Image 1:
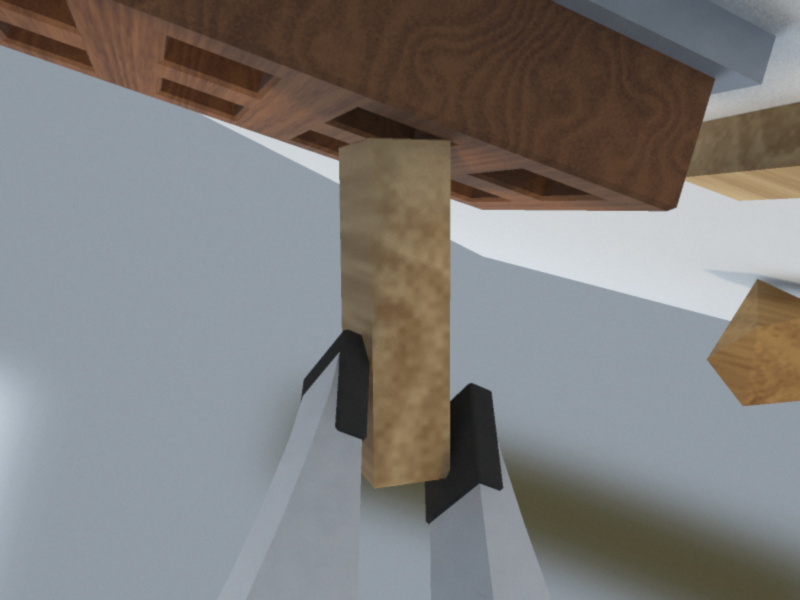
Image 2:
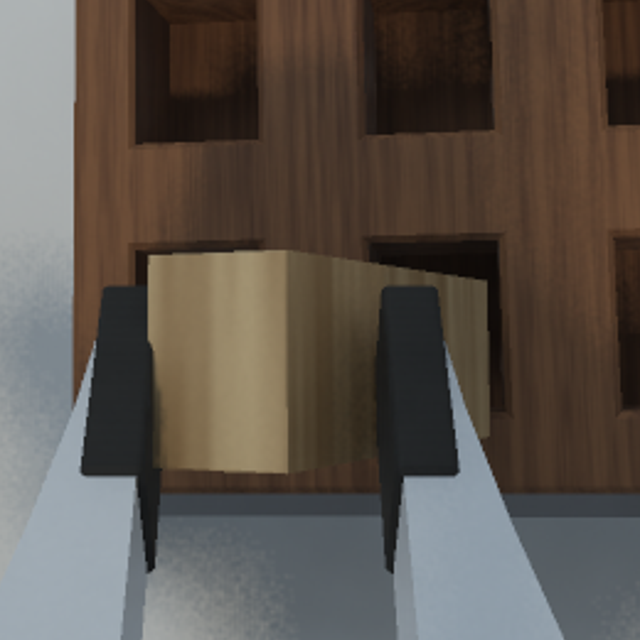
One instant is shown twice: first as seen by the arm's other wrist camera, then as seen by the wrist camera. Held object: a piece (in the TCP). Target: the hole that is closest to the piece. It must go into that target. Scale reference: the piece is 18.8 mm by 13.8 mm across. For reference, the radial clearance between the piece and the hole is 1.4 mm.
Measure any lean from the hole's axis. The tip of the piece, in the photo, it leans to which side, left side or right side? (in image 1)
left
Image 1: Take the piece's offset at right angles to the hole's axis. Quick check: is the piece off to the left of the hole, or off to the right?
It's off to the right.
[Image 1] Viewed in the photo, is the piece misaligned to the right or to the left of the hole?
Right
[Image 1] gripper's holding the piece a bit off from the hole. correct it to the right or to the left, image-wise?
to the left
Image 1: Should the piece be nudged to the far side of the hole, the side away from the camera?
Yes
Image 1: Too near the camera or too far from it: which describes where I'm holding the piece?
Too near the camera.
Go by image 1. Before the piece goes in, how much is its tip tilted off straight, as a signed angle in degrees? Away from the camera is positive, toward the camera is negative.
-4.7°
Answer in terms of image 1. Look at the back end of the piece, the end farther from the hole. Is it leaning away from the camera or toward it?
Away
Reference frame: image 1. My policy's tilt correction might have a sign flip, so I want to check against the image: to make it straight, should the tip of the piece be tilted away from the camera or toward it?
The tip should be tilted away from the camera.
